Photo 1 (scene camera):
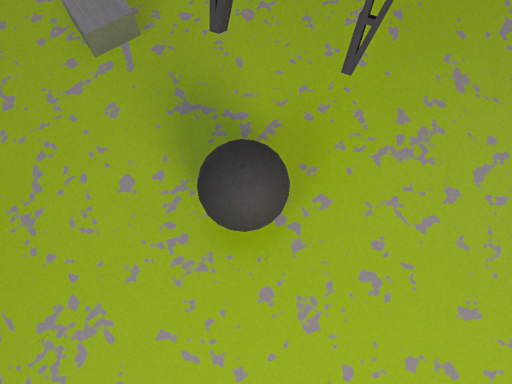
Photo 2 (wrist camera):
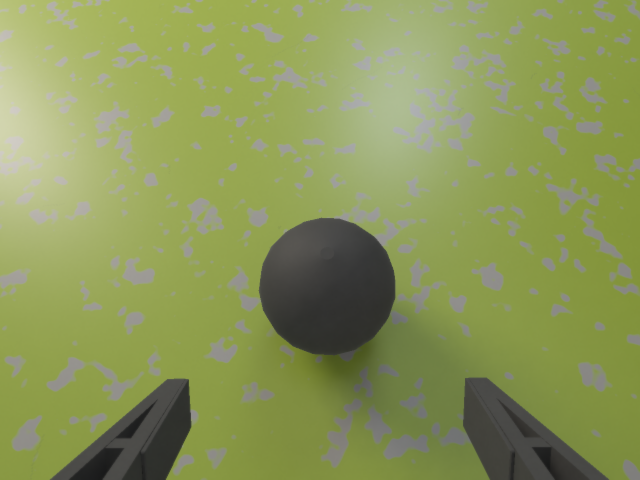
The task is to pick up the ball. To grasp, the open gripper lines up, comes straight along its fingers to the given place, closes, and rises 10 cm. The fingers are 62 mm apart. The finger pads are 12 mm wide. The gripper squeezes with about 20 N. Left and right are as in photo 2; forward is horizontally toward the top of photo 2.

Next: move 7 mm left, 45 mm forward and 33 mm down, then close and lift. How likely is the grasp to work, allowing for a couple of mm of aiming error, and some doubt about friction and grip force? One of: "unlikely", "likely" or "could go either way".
unlikely

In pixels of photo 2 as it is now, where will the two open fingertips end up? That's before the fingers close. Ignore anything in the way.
(211, 284) and (399, 283)

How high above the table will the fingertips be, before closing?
43 mm
